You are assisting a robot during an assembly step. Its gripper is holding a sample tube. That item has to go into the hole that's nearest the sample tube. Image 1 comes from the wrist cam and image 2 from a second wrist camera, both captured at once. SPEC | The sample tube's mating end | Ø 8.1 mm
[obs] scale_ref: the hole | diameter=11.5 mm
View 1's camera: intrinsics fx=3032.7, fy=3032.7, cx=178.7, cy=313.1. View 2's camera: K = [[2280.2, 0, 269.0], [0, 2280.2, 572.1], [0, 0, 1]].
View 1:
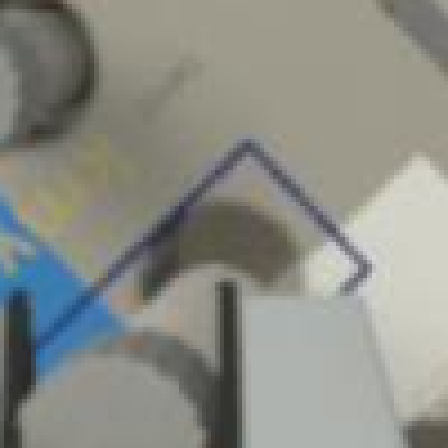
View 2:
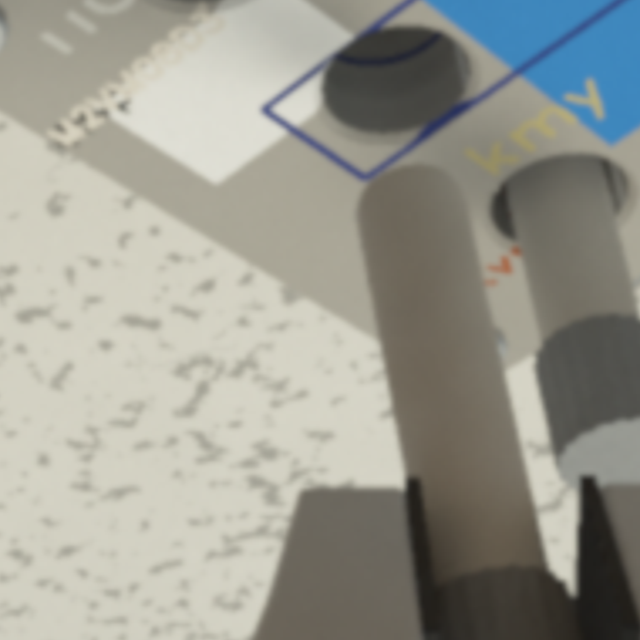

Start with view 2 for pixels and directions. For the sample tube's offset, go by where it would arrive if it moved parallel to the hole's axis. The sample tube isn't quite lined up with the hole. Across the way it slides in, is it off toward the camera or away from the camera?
toward
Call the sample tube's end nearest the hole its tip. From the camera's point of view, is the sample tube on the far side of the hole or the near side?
The near side
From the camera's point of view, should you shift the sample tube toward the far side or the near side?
The far side
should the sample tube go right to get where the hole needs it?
yes
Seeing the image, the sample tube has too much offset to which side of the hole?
The left
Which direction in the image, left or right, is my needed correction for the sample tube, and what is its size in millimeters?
Right, 1 mm
